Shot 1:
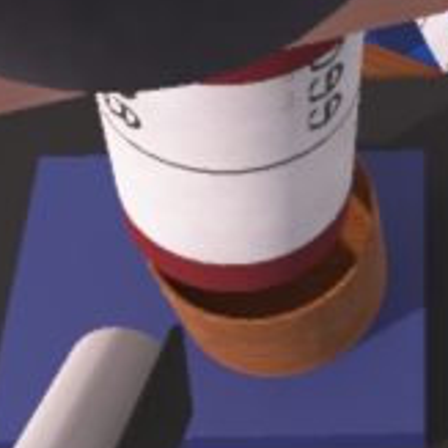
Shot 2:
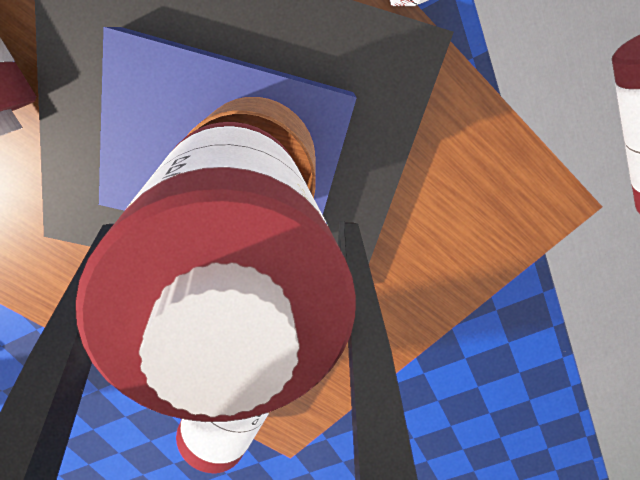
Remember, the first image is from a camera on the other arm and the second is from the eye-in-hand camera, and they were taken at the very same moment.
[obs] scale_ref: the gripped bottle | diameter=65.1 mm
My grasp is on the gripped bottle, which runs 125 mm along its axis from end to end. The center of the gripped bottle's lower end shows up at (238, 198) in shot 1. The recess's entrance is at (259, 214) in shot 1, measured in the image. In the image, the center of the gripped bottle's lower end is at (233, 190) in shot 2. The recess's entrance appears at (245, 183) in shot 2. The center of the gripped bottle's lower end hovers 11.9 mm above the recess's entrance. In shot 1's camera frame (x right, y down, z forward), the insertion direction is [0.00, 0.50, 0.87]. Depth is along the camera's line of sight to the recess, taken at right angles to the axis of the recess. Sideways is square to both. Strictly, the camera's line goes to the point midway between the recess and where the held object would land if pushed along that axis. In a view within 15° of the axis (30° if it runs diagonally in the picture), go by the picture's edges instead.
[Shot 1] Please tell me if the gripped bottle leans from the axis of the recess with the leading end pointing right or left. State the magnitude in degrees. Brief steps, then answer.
Leading end at (238, 198)
50 mm back along its center line: (231, 90)
If it were straight, that would be at (202, 105)
The difference has a component of 32.5 px right
At about 3.97 px/mm, that's 32.5 / 3.97 = 8.2 mm
Its rear end leans asin(8.2 / 50) = 9° that way, so its leading end points left
So: 9° left
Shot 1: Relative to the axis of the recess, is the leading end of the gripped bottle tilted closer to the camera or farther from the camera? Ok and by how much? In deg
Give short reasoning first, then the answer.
If it were straight, the gripped bottle would be seen about 31° from end-on
It's seen about 34° from end-on
Its rear end leans 34 - 31 = 3° farther from the camera, so its leading end points closer to the camera
So: 3° closer
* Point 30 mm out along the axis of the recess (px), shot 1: (241, 165)
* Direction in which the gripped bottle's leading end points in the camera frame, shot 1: [-0.13, 0.58, 0.80]
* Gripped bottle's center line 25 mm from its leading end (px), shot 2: (232, 206)
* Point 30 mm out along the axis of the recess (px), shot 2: (235, 205)
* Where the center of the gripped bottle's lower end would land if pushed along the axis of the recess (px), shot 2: (237, 182)
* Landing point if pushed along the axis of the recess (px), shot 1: (246, 216)
